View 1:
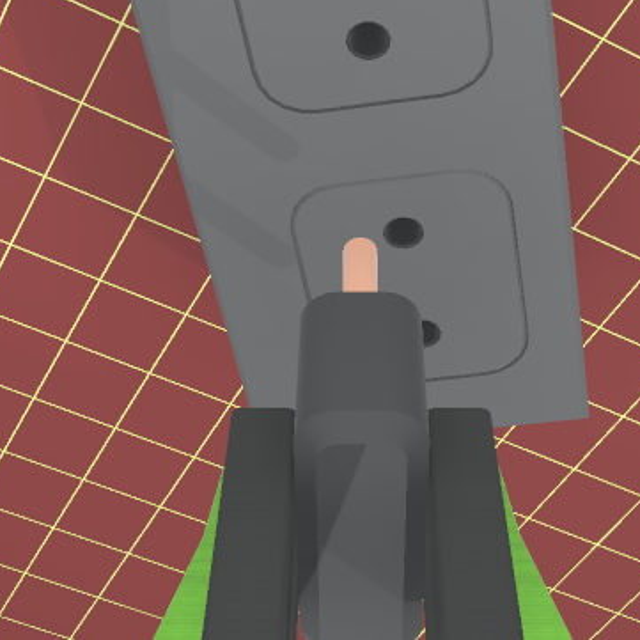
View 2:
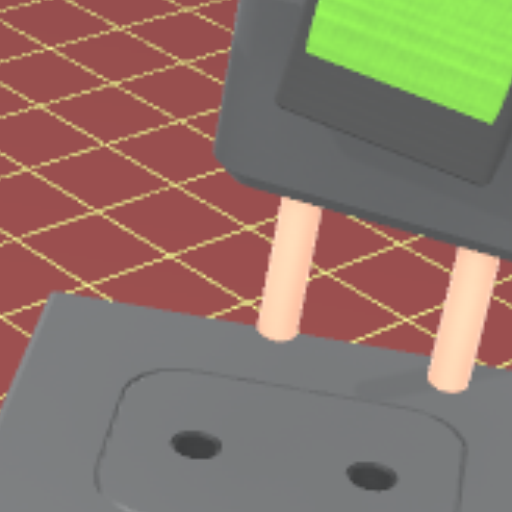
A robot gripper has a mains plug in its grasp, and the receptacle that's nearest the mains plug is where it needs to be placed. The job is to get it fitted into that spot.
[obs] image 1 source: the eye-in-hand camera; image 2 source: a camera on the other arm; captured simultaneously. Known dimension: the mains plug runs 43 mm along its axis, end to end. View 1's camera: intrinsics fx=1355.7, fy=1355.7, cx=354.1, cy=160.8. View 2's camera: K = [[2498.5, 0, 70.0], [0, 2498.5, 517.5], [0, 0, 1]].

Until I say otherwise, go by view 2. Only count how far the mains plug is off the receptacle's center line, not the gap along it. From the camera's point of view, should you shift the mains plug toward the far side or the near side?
The near side

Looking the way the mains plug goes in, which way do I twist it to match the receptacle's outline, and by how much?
Counterclockwise, 9°

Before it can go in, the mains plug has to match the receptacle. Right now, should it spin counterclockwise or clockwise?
counterclockwise

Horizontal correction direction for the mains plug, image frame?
left

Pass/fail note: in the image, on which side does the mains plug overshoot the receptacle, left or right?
Right

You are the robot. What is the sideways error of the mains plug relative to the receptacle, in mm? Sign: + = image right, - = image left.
+6.3 mm

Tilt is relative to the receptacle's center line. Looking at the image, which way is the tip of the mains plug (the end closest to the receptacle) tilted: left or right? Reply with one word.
left

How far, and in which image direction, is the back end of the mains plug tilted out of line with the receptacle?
2° to the right

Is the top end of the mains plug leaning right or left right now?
Right
